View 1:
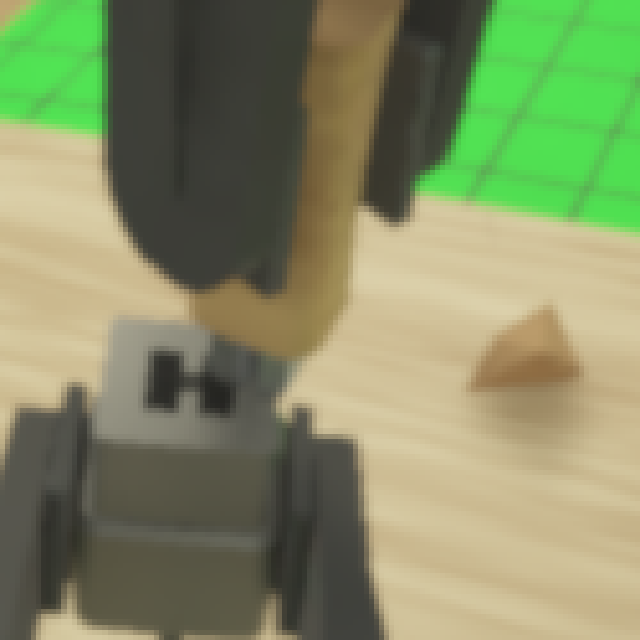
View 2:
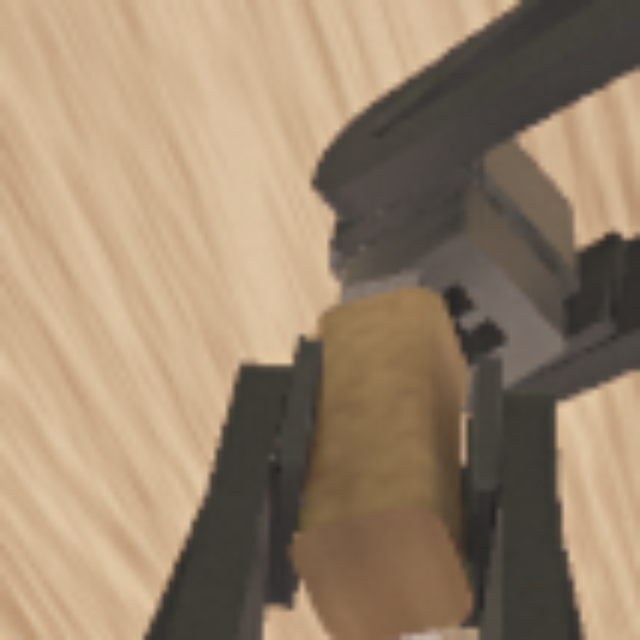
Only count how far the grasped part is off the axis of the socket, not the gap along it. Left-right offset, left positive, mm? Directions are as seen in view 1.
-5.7 mm

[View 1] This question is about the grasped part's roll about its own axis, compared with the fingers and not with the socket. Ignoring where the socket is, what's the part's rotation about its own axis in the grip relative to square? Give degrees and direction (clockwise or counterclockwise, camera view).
23° counterclockwise

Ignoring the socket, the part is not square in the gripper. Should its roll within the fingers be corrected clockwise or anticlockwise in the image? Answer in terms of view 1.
Clockwise

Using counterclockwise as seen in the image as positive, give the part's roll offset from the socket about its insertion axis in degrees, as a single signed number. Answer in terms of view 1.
-22

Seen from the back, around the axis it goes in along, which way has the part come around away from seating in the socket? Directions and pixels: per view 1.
Clockwise

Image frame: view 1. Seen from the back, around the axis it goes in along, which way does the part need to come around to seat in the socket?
Counterclockwise

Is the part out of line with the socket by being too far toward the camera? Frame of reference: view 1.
No
